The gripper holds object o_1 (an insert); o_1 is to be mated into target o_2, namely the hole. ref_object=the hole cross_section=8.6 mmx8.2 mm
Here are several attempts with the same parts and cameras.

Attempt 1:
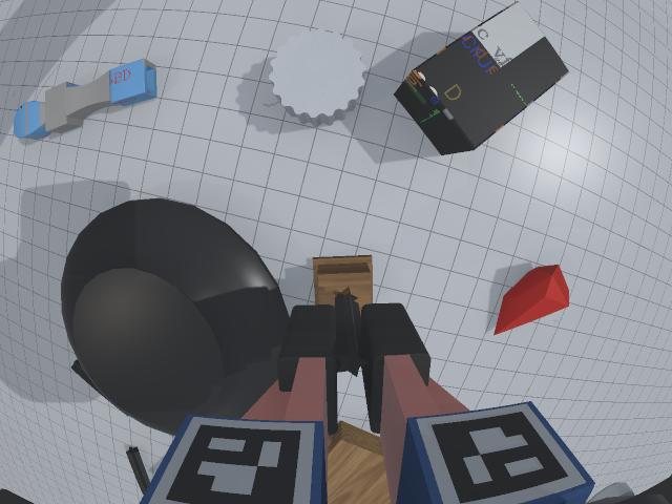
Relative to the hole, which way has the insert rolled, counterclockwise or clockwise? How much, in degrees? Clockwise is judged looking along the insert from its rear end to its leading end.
0°
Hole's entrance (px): (344, 298)

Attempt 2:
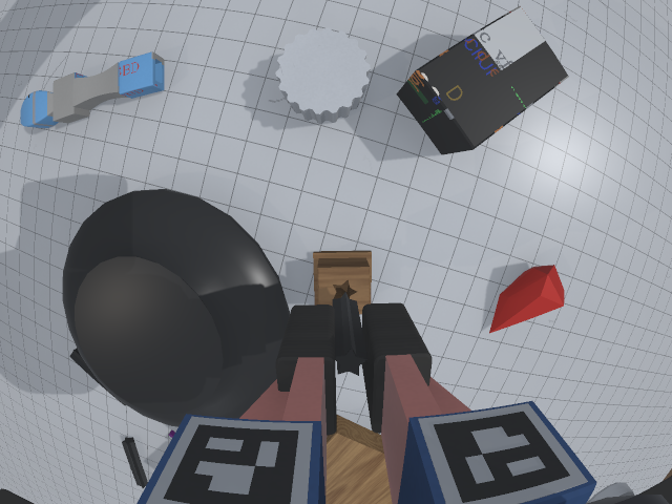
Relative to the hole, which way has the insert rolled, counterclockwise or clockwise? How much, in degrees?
Counterclockwise, 12°
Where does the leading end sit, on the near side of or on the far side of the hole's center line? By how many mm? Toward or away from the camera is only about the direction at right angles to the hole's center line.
Far side, 1.3 mm
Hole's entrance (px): (343, 292)

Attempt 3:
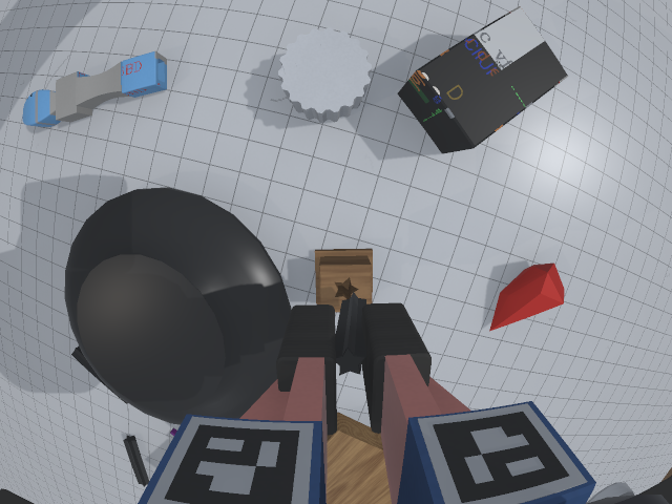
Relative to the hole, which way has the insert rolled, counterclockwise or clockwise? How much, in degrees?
Counterclockwise, 22°
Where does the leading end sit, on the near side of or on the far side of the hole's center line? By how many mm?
Far side, 2.1 mm
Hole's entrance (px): (345, 289)

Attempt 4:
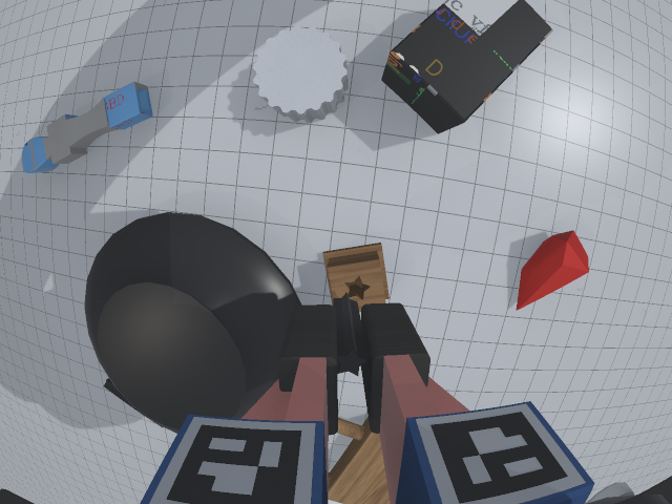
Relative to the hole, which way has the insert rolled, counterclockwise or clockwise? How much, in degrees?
Clockwise, 1°
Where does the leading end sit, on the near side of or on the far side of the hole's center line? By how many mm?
Far side, 3.2 mm
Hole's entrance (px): (357, 288)

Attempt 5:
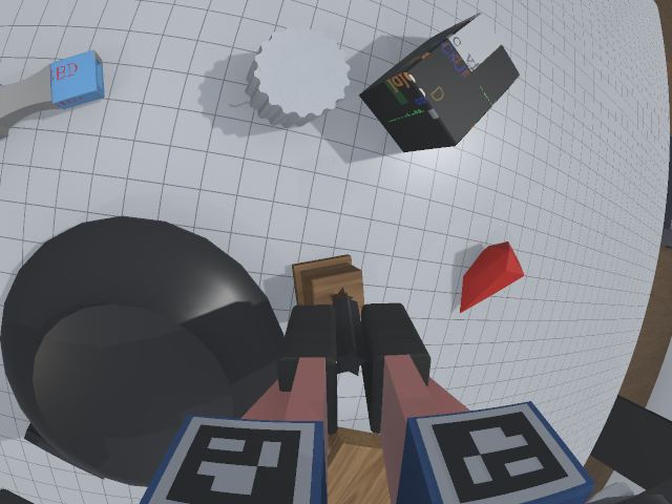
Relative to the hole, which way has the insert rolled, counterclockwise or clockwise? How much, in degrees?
Counterclockwise, 4°
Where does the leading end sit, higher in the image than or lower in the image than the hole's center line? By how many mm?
Lower, 0.1 mm
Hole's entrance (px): (340, 300)

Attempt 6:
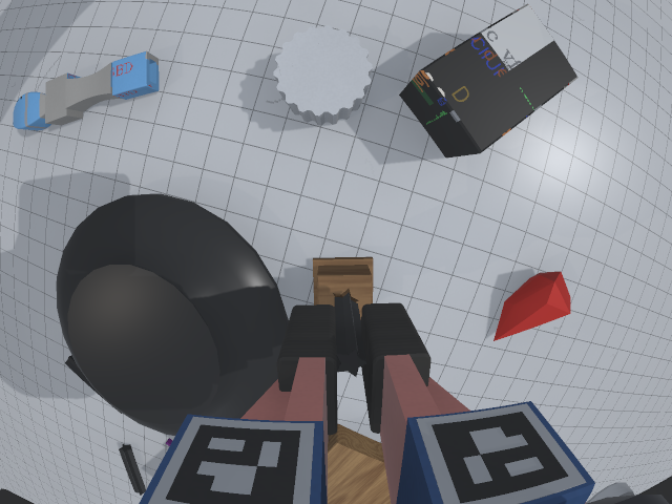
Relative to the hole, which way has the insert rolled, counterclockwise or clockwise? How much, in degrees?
0°
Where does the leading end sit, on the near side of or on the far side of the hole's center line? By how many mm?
0.0 mm
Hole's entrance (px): (344, 300)

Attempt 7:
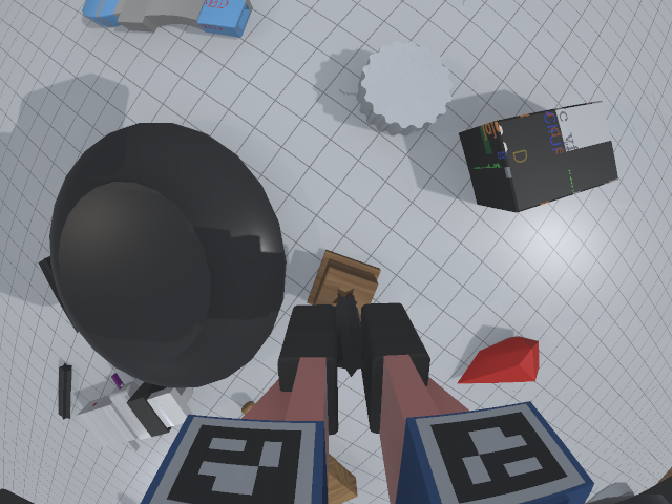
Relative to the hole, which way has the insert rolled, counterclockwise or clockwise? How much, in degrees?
0°
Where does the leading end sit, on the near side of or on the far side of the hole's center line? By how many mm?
Near side, 0.2 mm
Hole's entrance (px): (345, 299)

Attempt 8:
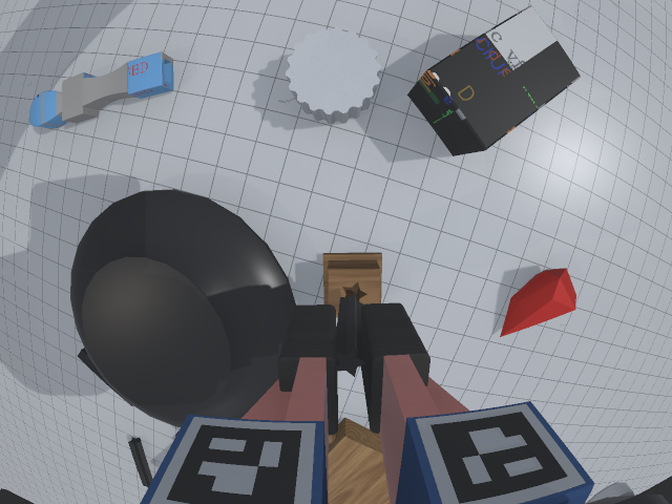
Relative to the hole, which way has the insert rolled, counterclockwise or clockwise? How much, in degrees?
0°
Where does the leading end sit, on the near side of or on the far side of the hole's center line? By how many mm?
Far side, 1.1 mm
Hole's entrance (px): (353, 294)
